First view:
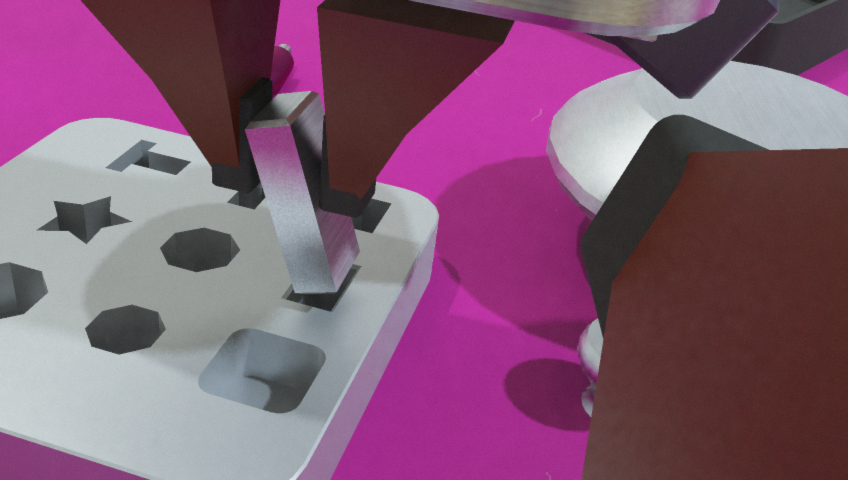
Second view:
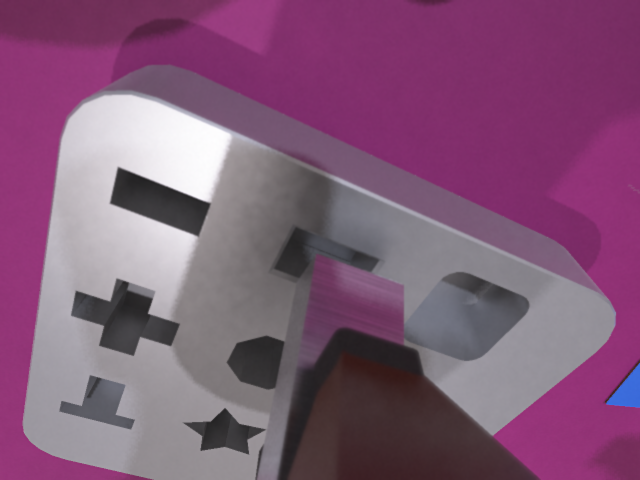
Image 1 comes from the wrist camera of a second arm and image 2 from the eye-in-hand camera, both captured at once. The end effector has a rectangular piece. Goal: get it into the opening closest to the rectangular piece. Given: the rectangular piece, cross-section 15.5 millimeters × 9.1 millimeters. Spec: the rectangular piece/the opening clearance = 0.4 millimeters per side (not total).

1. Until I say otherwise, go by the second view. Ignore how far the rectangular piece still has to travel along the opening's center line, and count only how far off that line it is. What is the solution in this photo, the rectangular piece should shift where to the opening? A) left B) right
A
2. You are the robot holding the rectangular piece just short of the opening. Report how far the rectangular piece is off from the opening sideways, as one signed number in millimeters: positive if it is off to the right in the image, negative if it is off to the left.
+4 mm
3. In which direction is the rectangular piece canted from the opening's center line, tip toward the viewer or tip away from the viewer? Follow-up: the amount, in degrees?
Toward, 16 deg
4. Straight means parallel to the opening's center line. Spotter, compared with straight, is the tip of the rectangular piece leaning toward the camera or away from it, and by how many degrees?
Toward the camera, 16°
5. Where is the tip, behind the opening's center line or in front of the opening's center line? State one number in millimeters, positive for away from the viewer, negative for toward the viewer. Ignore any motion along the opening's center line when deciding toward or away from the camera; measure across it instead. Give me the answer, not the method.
-1
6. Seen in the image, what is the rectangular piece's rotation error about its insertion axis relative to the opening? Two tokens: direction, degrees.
anticlockwise 2
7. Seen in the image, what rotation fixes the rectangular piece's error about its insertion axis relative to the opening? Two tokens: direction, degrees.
clockwise 2
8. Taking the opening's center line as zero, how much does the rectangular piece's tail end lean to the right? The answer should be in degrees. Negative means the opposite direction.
-8
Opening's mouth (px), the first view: (322, 281)
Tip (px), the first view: (329, 275)
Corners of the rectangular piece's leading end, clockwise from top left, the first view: (324, 259), (355, 258), (334, 293), (302, 294)
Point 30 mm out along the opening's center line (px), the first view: (329, 158)
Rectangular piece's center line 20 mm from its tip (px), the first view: (305, 190)
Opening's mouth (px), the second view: (326, 267)
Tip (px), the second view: (349, 278)
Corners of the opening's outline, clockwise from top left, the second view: (295, 229), (379, 262), (353, 301), (273, 271)
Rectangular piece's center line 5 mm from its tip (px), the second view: (346, 304)
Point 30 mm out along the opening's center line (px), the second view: (327, 421)
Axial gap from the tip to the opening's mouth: 4 mm
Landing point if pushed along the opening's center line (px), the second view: (348, 262)
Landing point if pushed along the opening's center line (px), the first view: (328, 292)
